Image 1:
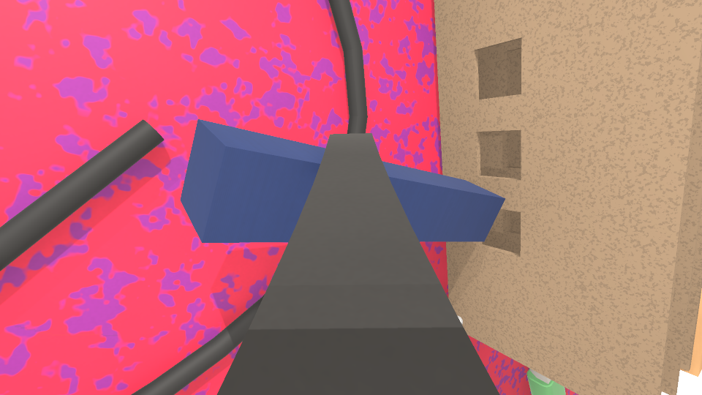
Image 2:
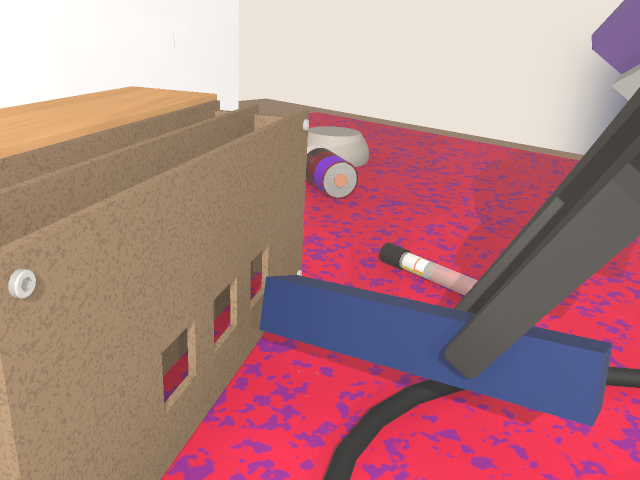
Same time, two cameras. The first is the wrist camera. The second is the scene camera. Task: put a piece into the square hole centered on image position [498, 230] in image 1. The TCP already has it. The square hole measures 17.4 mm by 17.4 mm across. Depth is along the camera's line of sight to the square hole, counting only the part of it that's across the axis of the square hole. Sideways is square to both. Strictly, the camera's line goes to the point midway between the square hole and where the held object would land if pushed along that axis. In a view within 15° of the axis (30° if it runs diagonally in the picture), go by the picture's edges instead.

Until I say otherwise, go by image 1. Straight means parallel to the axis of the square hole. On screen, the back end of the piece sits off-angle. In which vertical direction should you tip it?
Down
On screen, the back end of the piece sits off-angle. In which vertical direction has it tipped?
Up
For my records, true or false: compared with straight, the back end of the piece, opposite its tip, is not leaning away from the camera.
True
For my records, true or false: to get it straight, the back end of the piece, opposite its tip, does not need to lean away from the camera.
False
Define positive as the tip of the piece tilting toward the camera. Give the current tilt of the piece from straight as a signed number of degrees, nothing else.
-15
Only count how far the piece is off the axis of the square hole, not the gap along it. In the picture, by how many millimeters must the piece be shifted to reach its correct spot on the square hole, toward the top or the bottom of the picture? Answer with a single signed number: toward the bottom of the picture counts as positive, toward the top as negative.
+10.3 mm
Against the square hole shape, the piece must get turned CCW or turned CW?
CCW
